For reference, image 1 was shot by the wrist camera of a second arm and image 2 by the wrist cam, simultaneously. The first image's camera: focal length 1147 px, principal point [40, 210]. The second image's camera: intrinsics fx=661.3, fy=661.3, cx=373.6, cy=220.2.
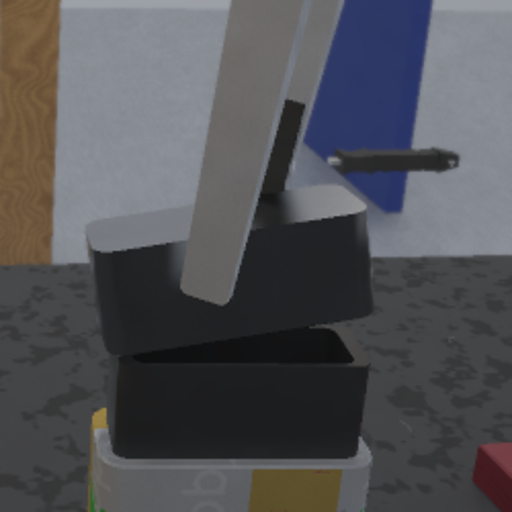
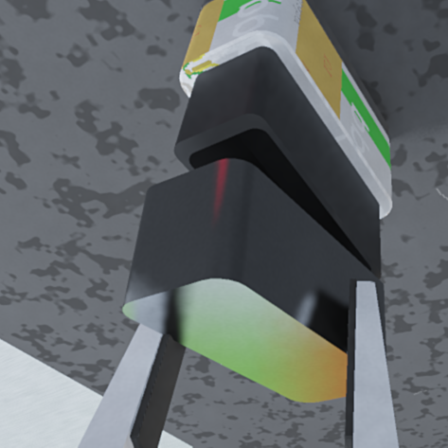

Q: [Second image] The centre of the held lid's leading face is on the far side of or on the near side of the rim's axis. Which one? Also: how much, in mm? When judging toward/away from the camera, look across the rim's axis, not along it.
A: 2 mm to the far side
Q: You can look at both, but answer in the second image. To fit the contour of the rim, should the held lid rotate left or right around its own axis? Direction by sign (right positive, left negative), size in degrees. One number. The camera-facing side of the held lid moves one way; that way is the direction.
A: 1
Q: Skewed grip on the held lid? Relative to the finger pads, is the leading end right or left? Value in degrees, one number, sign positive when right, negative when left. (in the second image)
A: -1
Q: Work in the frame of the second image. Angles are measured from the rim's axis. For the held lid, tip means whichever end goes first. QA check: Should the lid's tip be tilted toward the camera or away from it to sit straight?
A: The tip should be tilted 10° away from the camera.
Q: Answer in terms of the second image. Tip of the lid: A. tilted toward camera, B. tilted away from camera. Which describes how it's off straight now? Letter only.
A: A
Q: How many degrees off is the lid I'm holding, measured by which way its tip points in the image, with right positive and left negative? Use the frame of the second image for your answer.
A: -2°
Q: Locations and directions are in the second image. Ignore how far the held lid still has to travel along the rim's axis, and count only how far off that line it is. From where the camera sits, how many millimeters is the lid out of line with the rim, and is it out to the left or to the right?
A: 1 mm, to the left
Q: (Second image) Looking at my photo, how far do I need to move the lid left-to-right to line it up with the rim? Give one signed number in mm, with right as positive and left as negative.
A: +1 mm
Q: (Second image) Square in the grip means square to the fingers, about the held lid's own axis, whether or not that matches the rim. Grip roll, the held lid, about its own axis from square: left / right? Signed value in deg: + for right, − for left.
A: -28
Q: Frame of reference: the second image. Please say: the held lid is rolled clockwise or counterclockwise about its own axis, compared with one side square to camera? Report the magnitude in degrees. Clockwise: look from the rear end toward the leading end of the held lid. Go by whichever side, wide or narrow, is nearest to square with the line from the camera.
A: 36 deg counterclockwise
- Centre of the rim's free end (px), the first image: [237, 344]
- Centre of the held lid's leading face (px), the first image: [232, 317]
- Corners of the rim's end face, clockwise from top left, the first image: [109, 324], [346, 325], [374, 366], [119, 365]
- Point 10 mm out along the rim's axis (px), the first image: [241, 304]
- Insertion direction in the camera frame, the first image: [-0.03, 0.94, 0.34]
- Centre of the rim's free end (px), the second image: [288, 220]
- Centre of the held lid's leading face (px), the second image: [279, 246]
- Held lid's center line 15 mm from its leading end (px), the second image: [275, 310]
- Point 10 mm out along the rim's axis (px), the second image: [284, 254]
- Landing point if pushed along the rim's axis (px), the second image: [281, 227]
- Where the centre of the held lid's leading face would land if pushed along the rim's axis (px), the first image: [230, 339]
